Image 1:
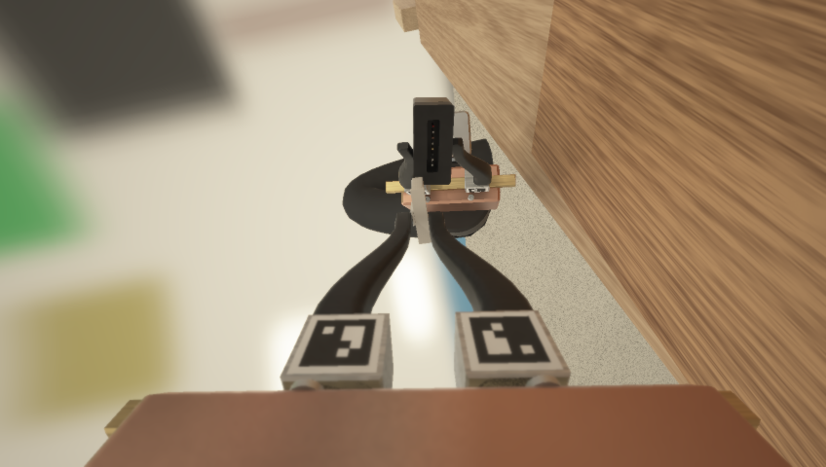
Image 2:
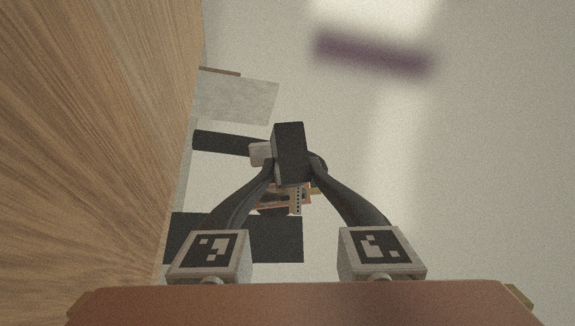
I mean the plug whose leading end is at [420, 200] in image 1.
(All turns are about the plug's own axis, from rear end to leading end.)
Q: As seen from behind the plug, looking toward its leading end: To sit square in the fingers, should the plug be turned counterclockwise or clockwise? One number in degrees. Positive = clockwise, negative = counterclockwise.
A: +7
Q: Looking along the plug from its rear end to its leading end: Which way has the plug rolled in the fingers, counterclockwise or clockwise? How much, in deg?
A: 7° counterclockwise
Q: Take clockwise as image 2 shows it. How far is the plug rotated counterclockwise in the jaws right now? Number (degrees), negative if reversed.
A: -7
